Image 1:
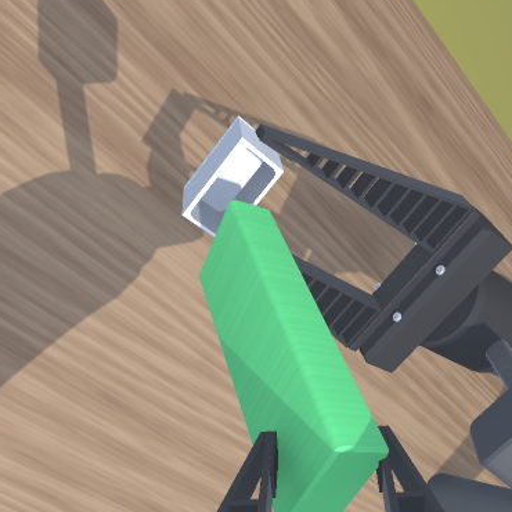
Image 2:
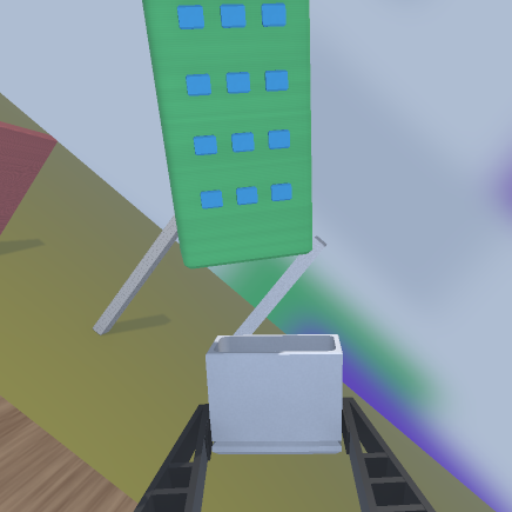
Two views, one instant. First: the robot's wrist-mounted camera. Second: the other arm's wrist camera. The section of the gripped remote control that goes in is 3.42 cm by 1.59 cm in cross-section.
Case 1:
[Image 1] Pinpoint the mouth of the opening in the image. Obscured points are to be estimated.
(232, 193)

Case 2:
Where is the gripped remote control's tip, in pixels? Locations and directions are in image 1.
(233, 244)

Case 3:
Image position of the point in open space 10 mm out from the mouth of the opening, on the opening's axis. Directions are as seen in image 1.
(233, 203)

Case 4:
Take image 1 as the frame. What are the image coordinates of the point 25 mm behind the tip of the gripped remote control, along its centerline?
(250, 287)

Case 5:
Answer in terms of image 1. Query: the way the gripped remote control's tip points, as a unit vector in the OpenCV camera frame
[-0.35, -0.70, 0.62]

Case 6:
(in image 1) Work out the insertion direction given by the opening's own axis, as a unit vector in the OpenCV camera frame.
[-0.19, -0.61, 0.77]

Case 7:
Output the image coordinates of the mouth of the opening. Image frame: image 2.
(275, 343)

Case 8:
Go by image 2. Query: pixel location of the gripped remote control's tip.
(246, 252)

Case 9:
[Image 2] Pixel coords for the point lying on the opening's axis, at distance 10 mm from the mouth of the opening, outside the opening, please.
(274, 310)

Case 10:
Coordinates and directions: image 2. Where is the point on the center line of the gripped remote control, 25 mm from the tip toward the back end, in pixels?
(237, 155)

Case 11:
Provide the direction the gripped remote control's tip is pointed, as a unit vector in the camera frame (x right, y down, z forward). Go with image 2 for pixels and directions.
[0.04, 0.86, 0.52]

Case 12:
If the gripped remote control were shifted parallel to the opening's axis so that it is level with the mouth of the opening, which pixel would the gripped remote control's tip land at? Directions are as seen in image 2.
(250, 347)

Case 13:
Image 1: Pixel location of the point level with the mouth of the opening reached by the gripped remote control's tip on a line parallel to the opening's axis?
(230, 214)

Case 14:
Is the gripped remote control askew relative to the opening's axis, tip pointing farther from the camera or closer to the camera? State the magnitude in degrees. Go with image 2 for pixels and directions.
14 degrees farther

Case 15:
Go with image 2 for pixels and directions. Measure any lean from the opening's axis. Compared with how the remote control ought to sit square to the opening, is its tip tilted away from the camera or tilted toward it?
Away from the camera

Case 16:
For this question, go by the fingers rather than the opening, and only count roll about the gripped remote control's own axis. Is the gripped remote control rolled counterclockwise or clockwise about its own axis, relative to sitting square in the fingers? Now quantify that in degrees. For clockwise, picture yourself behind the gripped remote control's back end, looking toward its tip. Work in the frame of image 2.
30 degrees clockwise

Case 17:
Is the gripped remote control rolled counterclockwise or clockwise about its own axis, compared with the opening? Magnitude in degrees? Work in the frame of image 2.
17 degrees counterclockwise

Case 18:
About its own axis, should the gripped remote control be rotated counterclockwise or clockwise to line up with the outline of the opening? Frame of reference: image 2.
clockwise

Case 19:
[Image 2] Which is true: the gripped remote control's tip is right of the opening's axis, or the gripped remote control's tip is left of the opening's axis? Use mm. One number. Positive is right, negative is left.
-7.4

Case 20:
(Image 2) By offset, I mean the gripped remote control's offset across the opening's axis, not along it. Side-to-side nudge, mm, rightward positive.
7.4 mm

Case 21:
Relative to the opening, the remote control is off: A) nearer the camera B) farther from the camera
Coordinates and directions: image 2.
A

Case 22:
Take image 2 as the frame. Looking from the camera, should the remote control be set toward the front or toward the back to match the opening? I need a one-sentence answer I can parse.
It should be set toward the back.
